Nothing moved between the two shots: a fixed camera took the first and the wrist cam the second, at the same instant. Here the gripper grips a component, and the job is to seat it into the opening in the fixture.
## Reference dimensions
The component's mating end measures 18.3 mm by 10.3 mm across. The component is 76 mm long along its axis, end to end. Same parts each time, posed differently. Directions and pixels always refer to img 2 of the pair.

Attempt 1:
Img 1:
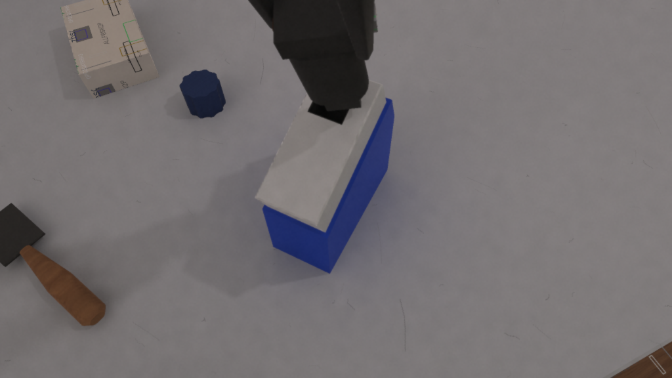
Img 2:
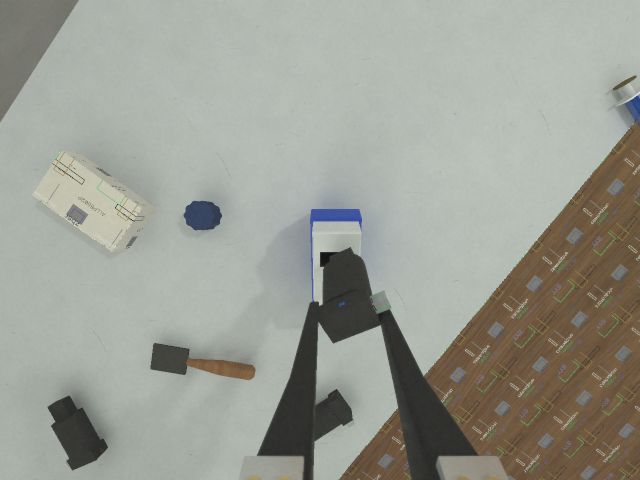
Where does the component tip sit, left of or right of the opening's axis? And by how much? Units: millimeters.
7.6 mm right
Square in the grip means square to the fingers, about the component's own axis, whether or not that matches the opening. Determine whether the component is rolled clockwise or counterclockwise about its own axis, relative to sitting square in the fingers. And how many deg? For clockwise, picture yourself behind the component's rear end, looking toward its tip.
27° counterclockwise
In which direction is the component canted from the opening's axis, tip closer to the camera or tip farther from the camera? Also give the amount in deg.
0°
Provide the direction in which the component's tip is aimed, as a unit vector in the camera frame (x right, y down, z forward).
[0.00, -0.44, 0.90]
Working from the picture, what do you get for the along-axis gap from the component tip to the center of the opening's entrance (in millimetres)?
4.3

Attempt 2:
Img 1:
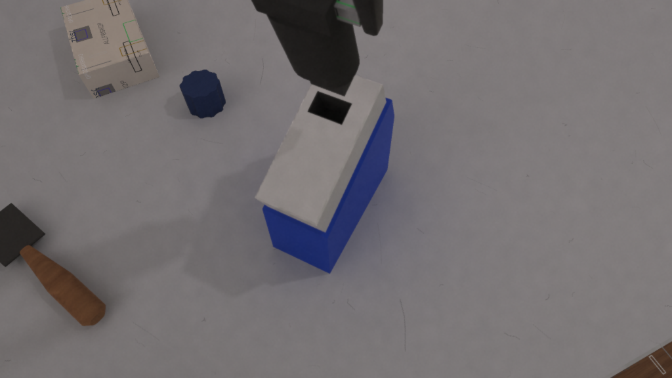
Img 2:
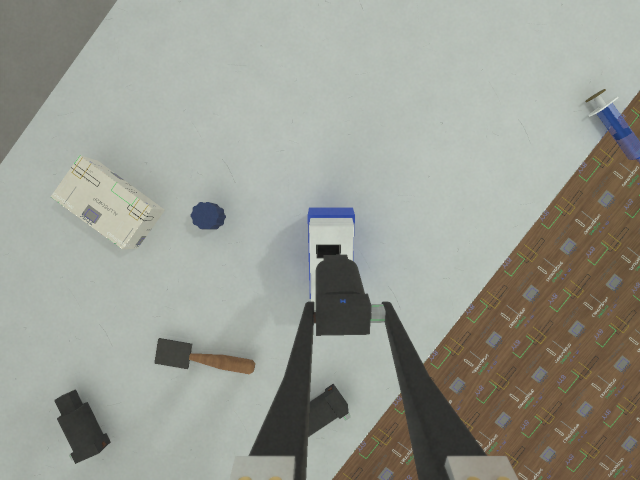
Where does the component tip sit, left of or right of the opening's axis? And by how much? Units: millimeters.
5.3 mm right
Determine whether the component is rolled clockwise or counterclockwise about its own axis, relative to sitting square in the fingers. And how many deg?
0°
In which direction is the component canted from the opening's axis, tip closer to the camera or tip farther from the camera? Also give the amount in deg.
0°
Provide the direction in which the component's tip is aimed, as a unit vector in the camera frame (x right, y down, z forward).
[-0.03, -0.39, 0.92]
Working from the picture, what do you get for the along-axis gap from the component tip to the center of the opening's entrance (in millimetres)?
26.0
